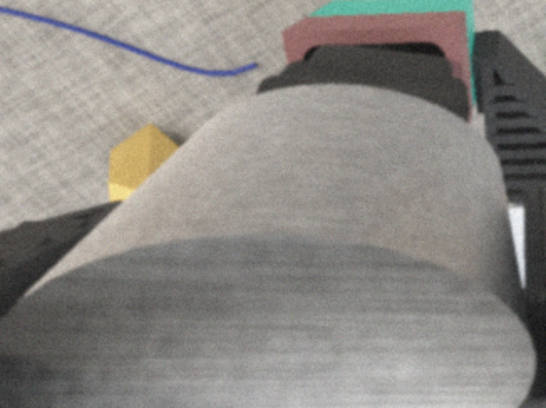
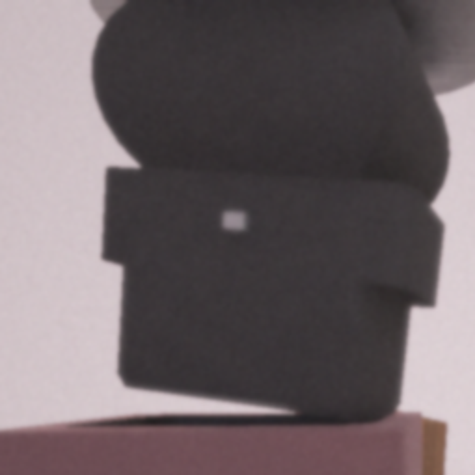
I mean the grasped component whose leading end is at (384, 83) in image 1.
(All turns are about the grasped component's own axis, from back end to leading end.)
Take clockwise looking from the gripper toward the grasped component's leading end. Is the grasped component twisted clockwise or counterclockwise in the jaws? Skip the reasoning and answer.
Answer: Clockwise
